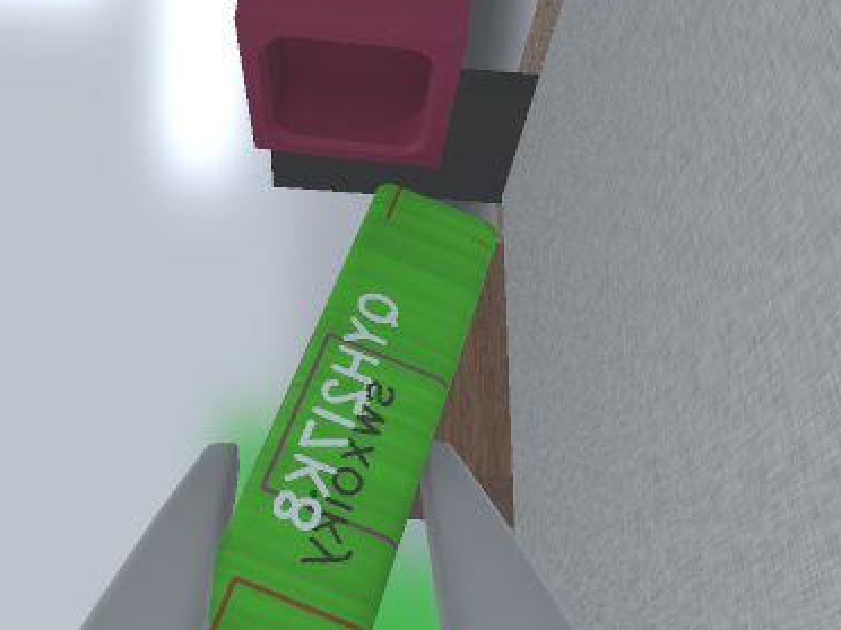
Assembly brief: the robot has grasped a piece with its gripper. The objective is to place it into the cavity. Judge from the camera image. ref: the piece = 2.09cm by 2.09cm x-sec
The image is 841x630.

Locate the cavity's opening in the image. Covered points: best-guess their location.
(347,101)

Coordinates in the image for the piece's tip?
(424,241)

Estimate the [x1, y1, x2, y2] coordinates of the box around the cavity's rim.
[262, 39, 437, 154]

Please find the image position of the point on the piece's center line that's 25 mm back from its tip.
(379,357)

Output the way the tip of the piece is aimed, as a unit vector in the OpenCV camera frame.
[0.33, -0.80, 0.51]

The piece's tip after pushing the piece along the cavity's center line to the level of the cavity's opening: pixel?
(429,190)

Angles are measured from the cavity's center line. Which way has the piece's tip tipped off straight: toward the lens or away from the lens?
Away from the lens, by 15°.

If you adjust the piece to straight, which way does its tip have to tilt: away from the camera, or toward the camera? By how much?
Toward the camera, 15 degrees

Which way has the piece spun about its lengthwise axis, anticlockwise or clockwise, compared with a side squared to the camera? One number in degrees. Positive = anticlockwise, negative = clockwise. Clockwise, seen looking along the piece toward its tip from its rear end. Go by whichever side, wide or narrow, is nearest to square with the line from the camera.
-3

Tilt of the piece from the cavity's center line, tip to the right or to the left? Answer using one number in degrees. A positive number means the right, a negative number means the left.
12

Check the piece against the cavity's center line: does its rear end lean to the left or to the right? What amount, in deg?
12° left

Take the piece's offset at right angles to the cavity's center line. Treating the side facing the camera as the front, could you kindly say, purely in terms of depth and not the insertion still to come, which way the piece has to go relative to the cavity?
Toward the front

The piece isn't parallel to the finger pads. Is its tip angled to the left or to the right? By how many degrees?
19° right

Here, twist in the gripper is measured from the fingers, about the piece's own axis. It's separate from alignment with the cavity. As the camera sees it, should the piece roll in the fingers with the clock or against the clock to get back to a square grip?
against the clock

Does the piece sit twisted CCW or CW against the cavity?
It sits twisted 8° CW.

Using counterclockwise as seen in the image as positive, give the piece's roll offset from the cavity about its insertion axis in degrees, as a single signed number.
-8
